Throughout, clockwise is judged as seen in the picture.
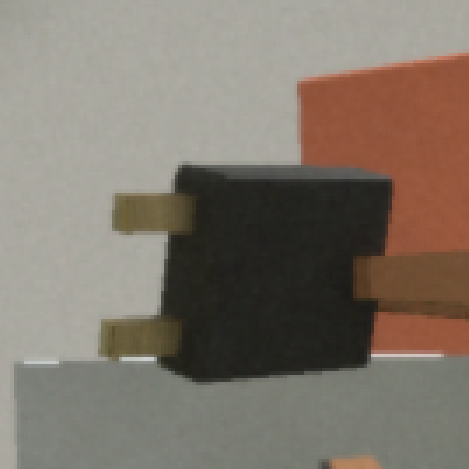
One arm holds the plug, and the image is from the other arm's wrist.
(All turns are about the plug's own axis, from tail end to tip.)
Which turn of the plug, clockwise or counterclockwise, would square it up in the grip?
counterclockwise
